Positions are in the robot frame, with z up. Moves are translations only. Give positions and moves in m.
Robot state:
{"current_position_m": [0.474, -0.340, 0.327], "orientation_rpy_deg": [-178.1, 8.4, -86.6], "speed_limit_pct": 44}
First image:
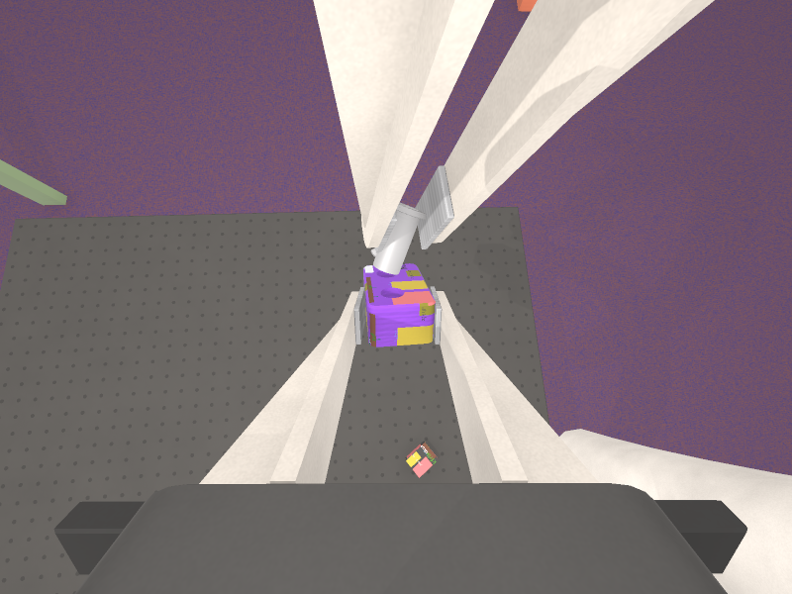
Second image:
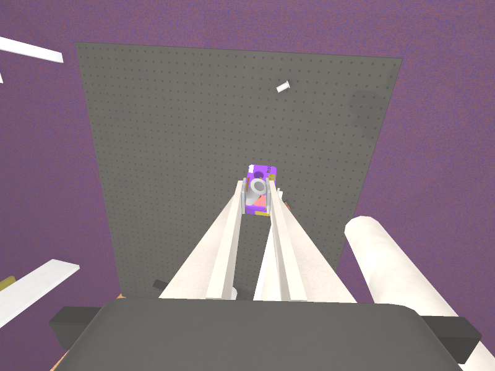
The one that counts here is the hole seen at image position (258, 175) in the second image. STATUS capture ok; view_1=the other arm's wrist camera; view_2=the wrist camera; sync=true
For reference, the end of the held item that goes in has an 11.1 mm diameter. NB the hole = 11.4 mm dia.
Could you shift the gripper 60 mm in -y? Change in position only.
[0.000, -0.060, 0.000]
